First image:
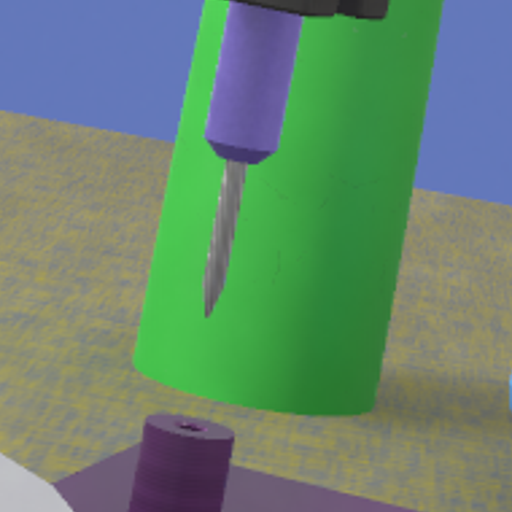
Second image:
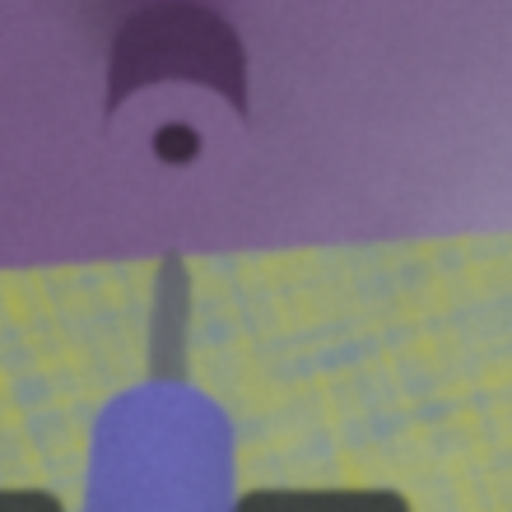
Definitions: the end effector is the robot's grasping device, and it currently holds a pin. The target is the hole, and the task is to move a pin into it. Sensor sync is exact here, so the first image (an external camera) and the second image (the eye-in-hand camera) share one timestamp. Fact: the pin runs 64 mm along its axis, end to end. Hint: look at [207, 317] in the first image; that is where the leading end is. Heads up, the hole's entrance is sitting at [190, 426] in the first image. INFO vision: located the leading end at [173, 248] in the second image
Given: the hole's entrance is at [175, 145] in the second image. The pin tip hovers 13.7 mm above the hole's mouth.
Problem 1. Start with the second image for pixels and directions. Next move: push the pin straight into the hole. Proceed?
Yes. It's lined up and straight, so push it straight in.
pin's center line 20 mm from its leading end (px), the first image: [238, 157]
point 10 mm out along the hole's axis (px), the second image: [174, 216]
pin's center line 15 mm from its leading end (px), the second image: [166, 376]
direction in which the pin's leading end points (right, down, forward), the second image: [0.00, -0.36, 0.93]
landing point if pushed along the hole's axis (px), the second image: [175, 149]
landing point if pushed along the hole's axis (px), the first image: [187, 425]
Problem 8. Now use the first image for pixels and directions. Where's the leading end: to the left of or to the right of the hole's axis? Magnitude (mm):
0.4 mm left
